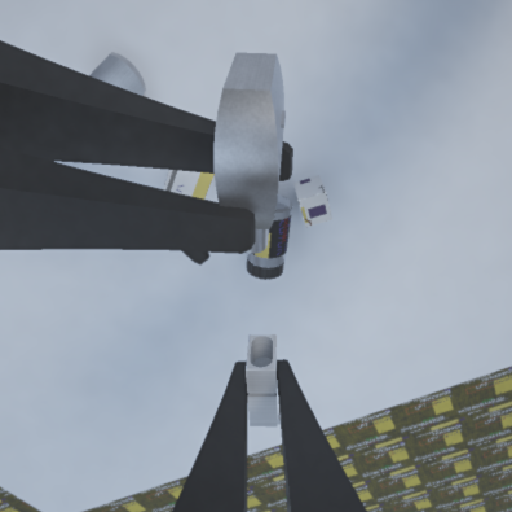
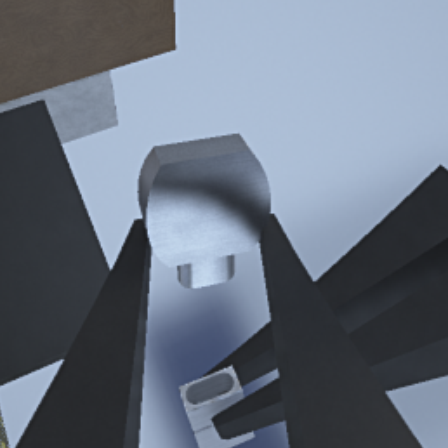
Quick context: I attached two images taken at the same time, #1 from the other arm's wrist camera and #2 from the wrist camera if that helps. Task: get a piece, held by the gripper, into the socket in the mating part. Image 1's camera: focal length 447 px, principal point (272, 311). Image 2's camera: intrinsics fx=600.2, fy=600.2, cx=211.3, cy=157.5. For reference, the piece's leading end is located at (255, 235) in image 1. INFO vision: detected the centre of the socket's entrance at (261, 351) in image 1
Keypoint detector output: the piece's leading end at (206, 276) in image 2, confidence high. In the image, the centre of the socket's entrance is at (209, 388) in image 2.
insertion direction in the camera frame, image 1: [0.02, 0.81, 0.58]

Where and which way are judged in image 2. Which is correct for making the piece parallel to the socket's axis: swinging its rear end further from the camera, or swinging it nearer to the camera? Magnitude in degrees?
nearer, 3.0°

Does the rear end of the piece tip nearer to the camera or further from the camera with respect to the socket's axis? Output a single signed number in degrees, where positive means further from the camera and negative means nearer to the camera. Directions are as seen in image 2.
3.0
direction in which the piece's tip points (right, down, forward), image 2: [0.03, 0.86, 0.51]

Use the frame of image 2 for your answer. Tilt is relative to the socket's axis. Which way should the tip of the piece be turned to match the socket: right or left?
Right
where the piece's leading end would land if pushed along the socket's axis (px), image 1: (261, 367)

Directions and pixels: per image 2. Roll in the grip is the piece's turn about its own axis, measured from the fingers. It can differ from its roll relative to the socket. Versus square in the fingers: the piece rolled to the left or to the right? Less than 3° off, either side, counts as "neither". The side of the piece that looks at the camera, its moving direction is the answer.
right

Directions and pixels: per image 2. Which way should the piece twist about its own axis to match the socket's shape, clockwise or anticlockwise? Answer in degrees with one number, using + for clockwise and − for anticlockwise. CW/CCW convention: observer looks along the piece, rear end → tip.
-2.2

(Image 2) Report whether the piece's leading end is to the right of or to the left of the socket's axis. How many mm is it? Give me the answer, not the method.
right, 9 mm

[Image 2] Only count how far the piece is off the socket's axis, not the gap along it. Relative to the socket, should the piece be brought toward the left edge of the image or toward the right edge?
It should be brought toward the left edge.
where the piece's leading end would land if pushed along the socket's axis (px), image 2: (233, 377)
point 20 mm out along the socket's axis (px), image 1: (259, 305)

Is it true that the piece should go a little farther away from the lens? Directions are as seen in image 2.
No

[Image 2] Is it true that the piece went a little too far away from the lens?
Yes
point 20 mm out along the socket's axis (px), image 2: (198, 351)
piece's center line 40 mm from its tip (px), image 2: (201, 156)

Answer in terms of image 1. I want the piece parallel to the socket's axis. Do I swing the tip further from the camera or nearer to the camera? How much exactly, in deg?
nearer, 9.9°

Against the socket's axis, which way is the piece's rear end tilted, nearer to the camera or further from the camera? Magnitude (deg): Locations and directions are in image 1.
nearer, 9.9°

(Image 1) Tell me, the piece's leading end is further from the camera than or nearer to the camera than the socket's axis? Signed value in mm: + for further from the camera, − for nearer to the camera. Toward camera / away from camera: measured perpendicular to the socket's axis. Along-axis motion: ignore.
-9

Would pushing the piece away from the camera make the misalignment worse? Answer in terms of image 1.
No
